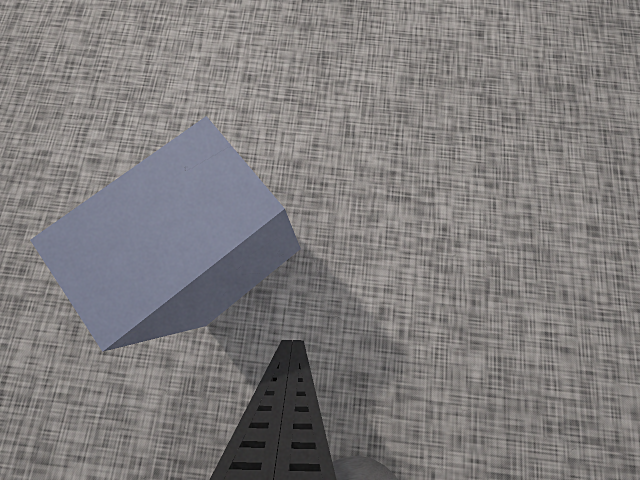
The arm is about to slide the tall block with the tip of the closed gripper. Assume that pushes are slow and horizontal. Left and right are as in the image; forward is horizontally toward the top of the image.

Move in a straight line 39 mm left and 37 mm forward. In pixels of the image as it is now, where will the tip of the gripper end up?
(197, 248)

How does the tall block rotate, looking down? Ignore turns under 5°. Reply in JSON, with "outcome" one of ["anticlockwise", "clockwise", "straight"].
{"outcome": "clockwise"}
